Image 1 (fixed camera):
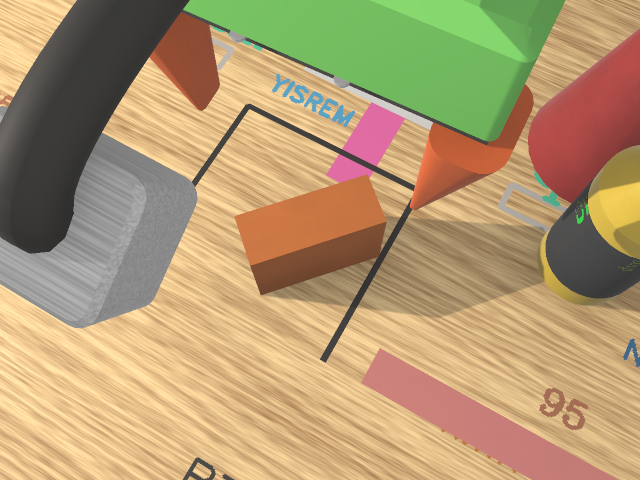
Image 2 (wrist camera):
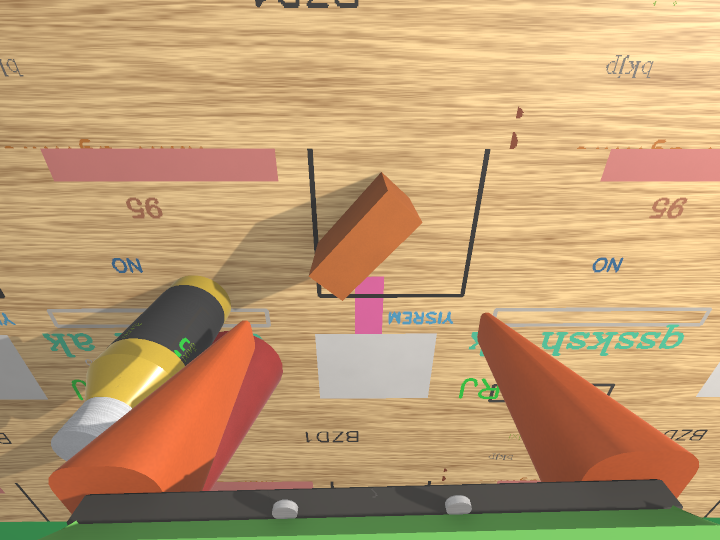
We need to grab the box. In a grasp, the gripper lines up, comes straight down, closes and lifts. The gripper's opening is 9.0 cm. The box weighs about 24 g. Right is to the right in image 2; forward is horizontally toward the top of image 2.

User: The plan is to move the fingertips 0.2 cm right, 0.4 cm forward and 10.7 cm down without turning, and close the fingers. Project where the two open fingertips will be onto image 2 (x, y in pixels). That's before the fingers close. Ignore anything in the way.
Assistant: [300, 230] and [431, 225]

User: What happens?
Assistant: It's held firmly, and lifts cleanly.
